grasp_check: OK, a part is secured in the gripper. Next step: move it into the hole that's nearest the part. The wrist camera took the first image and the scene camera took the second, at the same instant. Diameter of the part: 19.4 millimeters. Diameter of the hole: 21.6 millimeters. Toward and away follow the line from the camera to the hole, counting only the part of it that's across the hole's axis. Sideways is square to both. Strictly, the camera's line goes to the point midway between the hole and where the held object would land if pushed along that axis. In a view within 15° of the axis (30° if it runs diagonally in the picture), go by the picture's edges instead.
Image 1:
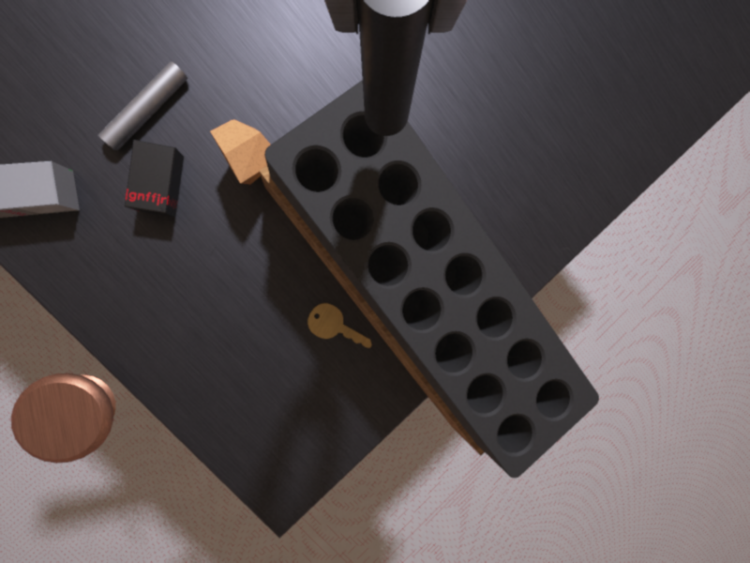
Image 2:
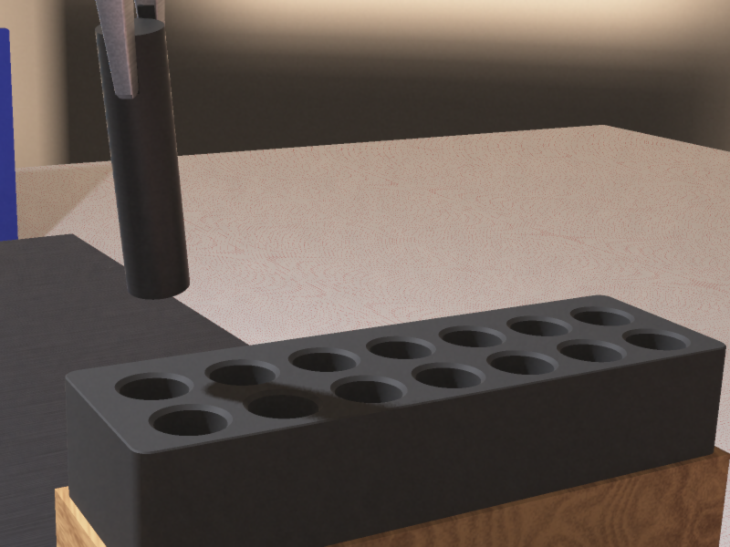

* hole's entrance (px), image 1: (364, 135)
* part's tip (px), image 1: (386, 114)
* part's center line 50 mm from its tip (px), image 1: (391, 49)
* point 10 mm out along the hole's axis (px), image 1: (367, 129)
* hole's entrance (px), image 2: (154, 385)
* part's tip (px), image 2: (158, 285)
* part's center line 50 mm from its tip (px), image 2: (141, 132)
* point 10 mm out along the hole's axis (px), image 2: (154, 355)
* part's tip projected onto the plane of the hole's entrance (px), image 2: (159, 380)
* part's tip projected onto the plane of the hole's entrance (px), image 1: (373, 136)

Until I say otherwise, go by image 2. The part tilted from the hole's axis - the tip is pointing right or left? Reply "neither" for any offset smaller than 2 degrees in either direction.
right

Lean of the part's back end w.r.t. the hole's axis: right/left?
left

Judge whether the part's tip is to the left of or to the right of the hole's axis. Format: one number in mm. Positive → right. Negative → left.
+2

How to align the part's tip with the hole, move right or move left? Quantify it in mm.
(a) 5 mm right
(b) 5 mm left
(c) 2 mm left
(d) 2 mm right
c

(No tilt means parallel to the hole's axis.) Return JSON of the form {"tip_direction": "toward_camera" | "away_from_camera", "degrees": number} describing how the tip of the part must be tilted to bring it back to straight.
{"tip_direction": "toward_camera", "degrees": 10}

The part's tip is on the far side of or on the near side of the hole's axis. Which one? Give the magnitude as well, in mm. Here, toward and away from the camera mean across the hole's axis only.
far side, 4 mm

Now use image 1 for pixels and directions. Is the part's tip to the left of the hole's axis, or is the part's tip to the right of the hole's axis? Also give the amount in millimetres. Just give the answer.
right, 4 mm

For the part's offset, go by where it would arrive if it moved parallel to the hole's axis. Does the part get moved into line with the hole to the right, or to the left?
left
